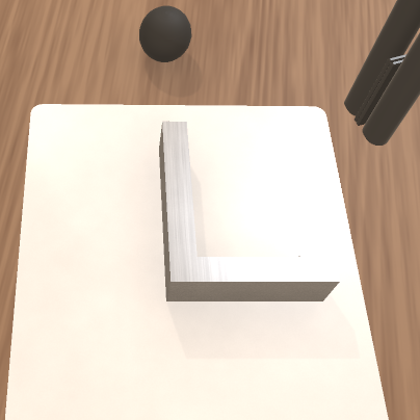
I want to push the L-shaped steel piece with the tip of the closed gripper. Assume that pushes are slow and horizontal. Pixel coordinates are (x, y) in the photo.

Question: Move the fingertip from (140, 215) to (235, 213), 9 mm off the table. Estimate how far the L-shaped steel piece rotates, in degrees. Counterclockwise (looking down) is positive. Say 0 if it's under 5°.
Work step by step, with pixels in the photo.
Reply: In the photo, it goes mostly right.
The center of mass is at (210, 236). Projected to the push's height, it's at (209, 241).
The push's line passes above the center of mass.
Pushing right, above the center of mass, turns it clockwise.
Answer: -23
